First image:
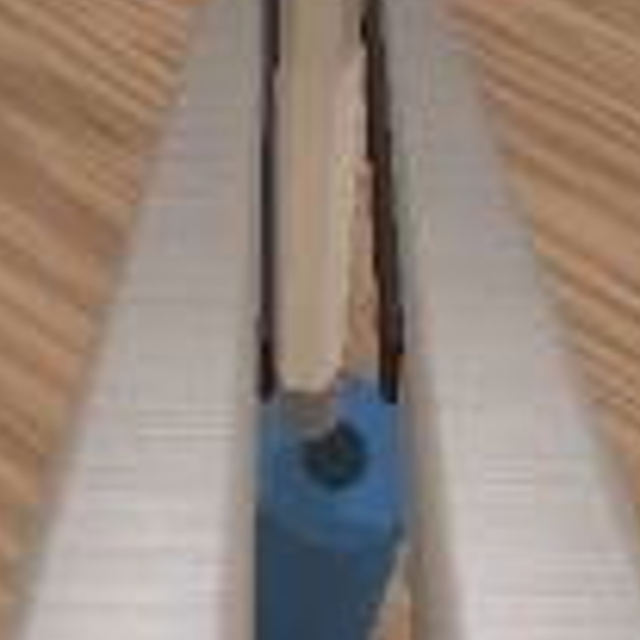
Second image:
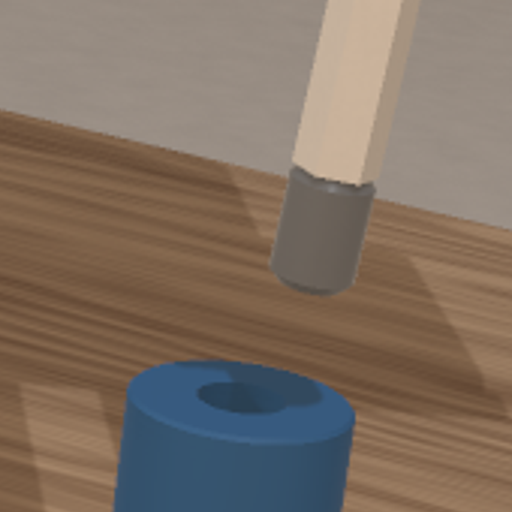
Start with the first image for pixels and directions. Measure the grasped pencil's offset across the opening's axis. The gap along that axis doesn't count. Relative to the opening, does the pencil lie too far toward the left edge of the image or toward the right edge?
It lies too far toward the left edge.
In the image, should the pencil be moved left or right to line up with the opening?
Right
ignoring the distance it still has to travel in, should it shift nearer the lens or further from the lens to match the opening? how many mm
further from the lens, 2 mm
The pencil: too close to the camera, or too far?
Too close
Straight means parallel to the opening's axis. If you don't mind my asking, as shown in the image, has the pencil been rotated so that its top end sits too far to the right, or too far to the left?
Its top end sits 4.8° too far to the left.
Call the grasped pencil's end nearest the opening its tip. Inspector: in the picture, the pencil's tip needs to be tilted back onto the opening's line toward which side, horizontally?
Left
